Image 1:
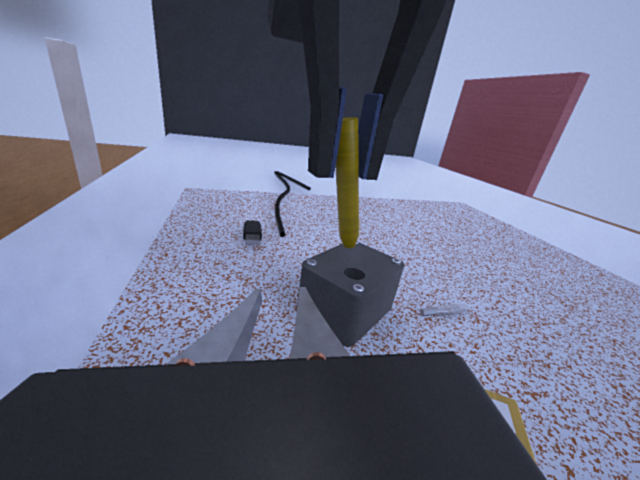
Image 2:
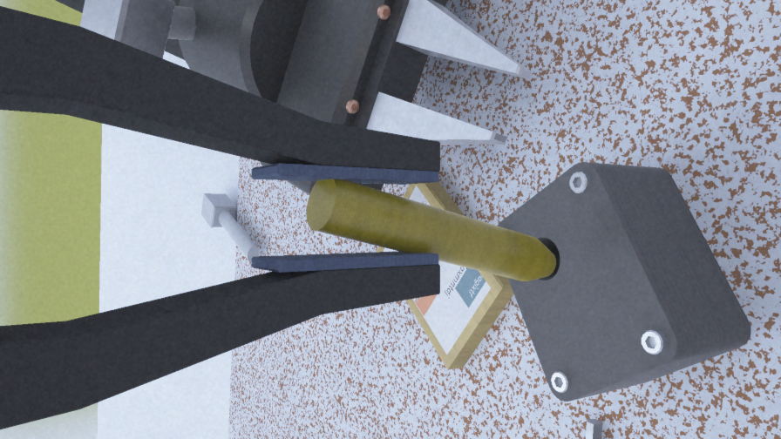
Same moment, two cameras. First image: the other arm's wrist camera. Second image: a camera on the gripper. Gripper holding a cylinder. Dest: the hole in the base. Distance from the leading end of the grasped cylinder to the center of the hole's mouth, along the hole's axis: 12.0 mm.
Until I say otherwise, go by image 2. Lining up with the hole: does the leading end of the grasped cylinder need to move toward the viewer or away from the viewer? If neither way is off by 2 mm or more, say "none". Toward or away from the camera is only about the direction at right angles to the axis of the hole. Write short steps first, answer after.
Image 2: tip at (545, 263), hole at (543, 258)
Image 1: tip at (349, 245), hole at (354, 273)
Let g be the gap along the axis, d the offset away from image 2's camera, and s the offset downward in image 2
s ≈ 1.4 mm
In image 2 it looks -0.5 mm out along the axis: 0.67 g + 0.74 d = -0.5
In image 1 it looks 15.4 mm out along the axis: 0.86 g - 0.39 d + 0.32 s = 15.4
Solving: g = 12.1 mm, d = -11.6 mm
=> away
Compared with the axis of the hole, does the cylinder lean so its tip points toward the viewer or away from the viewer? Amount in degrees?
away, 2 degrees
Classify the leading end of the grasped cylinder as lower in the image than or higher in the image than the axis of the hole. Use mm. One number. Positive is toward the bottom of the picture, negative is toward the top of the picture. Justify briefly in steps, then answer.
Tip at (545, 263), hole at (543, 258)
Gap along the axis ≈ 12.0 mm
Pushed straight in, it lands at (576, 262)
Its miss has a component of 5.0 px toward the bottom of the picture
Scale that way ≈ 3.6 px/mm
Offset = 5.0 / 3.6 = 1.4 mm
=> +1.4
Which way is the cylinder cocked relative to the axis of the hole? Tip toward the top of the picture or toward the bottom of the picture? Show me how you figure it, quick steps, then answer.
Tip at (545, 263)
50 mm back along its center line: (391, 221)
If it were straight, that would be at (386, 273)
The difference has a component of 51.0 px toward the top of the picture
At about 4.62 px/mm, that's 51.0 / 4.62 = 11.0 mm
Its back end leans asin(11.0 / 50) = 13° that way, so its tip points toward the bottom of the picture
=> down
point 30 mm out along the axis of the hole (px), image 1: (365, 224)
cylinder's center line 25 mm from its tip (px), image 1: (348, 205)
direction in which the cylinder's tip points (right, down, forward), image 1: [0.08, 0.87, 0.49]
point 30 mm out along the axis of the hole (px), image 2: (463, 263)
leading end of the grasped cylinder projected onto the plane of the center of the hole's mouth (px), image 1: (346, 263)
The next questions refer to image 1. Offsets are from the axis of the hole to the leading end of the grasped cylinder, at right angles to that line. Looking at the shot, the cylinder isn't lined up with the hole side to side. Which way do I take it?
Right
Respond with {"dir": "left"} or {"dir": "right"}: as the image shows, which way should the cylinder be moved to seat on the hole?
{"dir": "right"}
